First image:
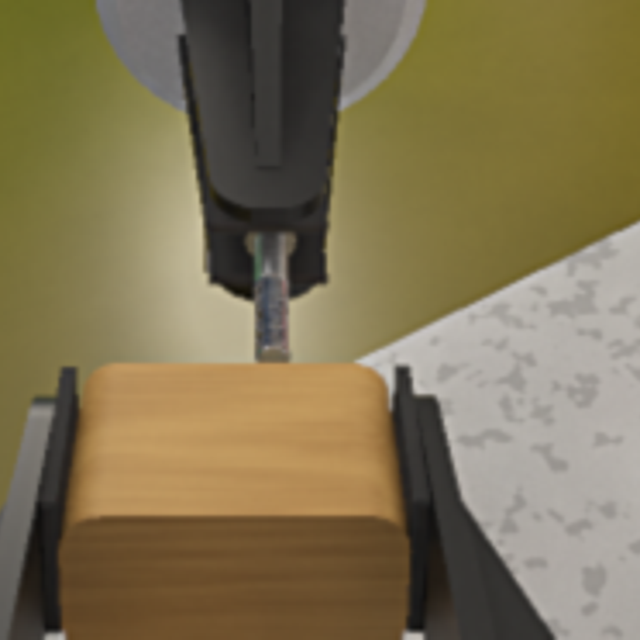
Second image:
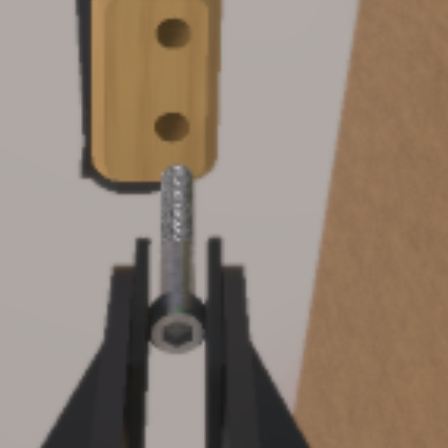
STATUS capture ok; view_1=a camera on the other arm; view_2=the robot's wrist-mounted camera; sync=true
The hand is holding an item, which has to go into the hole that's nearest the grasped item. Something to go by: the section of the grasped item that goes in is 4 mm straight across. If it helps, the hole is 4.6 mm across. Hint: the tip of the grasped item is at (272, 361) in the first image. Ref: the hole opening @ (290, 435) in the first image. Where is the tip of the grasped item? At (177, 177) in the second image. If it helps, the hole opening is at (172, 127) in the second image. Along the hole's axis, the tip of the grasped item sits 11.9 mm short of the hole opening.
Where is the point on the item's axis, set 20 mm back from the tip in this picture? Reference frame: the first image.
(270, 250)
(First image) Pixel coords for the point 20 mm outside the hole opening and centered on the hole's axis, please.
(284, 306)
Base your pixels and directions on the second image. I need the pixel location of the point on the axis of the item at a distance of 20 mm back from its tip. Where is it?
(177, 299)
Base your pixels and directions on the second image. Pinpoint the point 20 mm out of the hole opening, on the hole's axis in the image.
(168, 233)
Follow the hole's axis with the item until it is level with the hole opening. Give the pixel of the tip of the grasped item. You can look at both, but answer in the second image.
(178, 117)
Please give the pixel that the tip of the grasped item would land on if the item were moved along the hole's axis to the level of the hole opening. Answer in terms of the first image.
(275, 442)
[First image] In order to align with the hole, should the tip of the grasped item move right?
yes
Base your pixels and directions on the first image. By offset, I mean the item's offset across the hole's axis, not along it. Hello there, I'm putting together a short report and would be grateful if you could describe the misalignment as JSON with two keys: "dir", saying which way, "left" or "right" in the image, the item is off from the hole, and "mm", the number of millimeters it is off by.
{"dir": "left", "mm": 1.6}
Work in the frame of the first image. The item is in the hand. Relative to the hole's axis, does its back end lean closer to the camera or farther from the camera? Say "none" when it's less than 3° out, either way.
none
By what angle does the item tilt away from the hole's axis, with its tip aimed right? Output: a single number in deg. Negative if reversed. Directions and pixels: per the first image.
0
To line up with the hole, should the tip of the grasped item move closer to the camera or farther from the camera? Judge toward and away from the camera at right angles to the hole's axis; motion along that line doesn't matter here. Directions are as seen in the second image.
farther
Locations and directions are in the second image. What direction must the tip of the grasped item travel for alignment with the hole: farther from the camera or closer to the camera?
farther
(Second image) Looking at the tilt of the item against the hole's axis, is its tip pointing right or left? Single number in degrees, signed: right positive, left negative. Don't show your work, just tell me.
-1
